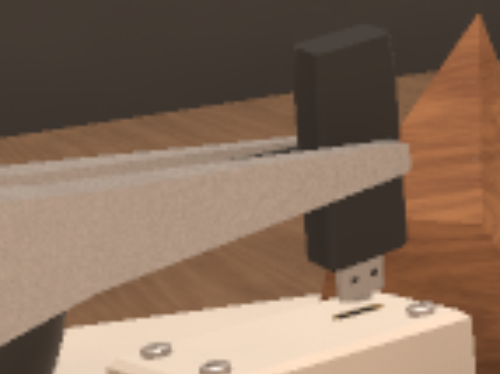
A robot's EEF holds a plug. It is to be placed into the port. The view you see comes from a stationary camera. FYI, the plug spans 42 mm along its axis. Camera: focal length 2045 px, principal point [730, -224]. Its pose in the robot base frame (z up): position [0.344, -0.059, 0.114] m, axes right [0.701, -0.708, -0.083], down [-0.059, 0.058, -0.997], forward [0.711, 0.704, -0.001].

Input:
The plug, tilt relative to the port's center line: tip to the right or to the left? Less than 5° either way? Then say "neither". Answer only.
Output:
neither
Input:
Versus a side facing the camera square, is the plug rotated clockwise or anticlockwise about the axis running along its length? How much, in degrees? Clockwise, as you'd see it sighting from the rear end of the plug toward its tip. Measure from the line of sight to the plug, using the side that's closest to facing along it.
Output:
Hard to tell from this view: probably between 26° anticlockwise and 57° anticlockwise. A closer look or another angle would help.
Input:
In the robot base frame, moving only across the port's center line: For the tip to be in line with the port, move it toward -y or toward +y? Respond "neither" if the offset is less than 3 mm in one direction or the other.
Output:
neither
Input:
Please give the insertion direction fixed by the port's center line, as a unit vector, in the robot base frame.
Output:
[0.00, 0.00, -1.00]
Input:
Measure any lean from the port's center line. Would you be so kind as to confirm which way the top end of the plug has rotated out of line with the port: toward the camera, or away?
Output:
Toward
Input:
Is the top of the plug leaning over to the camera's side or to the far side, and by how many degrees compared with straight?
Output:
To the camera's side, 11 degrees.
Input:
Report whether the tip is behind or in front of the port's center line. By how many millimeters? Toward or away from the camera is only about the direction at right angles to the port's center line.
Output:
Unclear from this view: probably between 1.0 mm in front and 9.0 mm behind. I'd look again from closer, or from another side.
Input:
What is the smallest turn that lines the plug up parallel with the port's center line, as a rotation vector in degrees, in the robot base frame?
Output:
[-10, 6, 0]
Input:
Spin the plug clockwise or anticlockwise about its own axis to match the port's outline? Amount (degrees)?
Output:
Can't tell exactly from this view: somewhere between 11° clockwise and 20° anticlockwise. A closer look or another angle would help.
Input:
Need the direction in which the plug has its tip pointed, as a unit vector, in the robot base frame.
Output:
[0.10, 0.17, -0.98]
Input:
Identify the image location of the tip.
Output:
[361, 293]
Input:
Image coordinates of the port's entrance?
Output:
[358, 311]
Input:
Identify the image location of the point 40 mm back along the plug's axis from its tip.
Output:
[342, 53]
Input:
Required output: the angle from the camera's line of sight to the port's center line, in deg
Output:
76°
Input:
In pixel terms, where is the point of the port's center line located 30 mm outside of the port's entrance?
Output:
[342, 123]
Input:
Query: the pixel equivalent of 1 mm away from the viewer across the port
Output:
1.5
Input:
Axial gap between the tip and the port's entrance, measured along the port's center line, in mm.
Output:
2.7 mm
